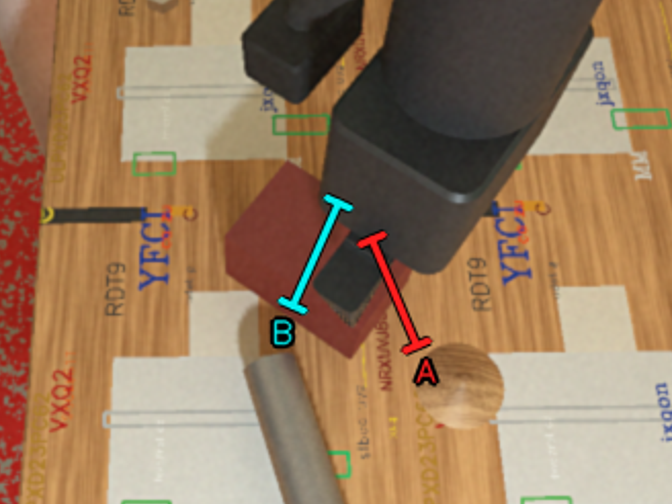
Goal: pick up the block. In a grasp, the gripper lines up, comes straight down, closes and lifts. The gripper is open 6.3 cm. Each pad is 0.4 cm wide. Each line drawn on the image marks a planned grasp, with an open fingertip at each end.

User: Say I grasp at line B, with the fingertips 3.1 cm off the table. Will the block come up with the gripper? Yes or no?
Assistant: Yes
